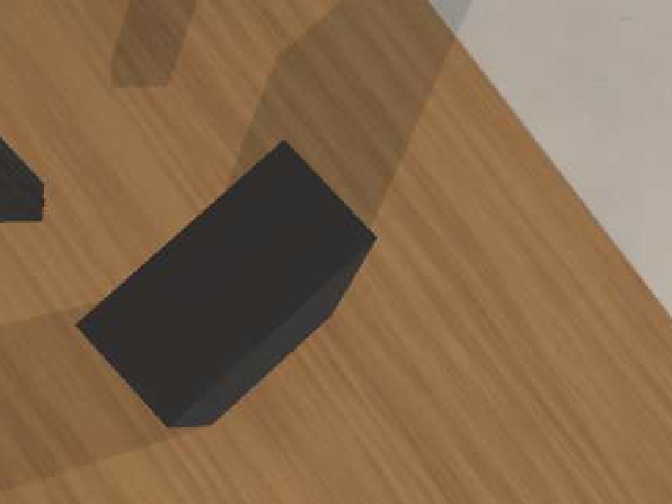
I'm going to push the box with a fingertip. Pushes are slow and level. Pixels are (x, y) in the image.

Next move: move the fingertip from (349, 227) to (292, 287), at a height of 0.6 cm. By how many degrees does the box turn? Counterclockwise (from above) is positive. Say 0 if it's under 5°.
0
